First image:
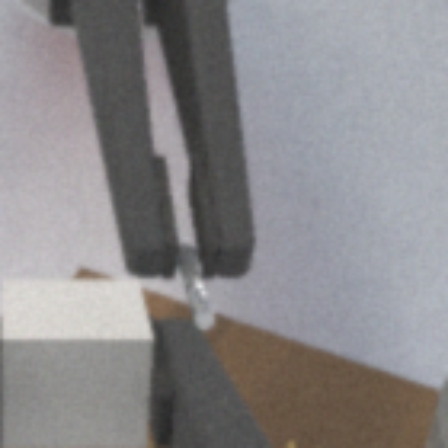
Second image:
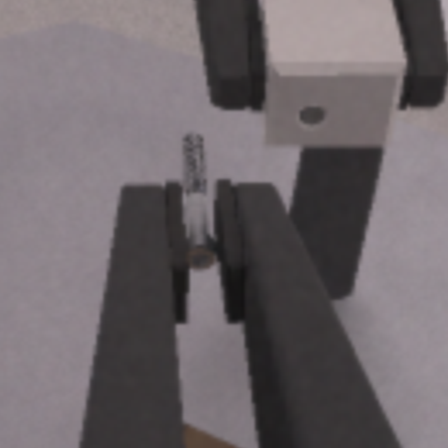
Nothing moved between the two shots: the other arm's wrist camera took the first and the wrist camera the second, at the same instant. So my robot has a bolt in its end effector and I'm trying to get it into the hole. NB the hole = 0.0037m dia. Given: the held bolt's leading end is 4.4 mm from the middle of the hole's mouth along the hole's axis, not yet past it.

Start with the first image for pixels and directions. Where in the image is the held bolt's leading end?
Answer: x=204, y=321
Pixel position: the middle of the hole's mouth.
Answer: x=88, y=334
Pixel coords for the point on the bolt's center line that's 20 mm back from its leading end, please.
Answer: x=186, y=265
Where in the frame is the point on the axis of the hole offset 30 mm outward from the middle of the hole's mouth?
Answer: x=78, y=257
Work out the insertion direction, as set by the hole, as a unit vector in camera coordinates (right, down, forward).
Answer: [0.00, 0.45, -0.89]
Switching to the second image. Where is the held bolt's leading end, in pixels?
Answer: x=193, y=139
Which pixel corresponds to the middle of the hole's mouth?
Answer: x=312, y=118
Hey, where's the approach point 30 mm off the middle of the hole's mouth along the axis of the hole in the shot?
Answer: x=336, y=272
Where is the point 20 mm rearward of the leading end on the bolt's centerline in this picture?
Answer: x=198, y=237
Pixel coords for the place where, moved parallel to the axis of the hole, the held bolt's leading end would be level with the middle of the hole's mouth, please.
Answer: x=192, y=118
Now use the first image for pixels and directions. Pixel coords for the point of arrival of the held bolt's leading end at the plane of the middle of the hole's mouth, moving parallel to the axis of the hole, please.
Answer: x=209, y=334
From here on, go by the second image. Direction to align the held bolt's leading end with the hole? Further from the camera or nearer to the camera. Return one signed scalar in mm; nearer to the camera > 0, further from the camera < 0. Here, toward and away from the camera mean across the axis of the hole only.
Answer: -2.4
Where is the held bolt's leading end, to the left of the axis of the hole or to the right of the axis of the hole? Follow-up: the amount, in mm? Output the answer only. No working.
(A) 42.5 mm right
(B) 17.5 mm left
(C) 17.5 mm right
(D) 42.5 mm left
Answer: B
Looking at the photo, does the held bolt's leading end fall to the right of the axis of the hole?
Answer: no
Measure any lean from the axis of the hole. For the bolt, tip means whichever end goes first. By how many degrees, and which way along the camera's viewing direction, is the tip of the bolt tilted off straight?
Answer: 2.2° away from the camera
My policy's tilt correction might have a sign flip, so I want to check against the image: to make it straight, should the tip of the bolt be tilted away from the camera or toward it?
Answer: The tip should be tilted toward the camera.
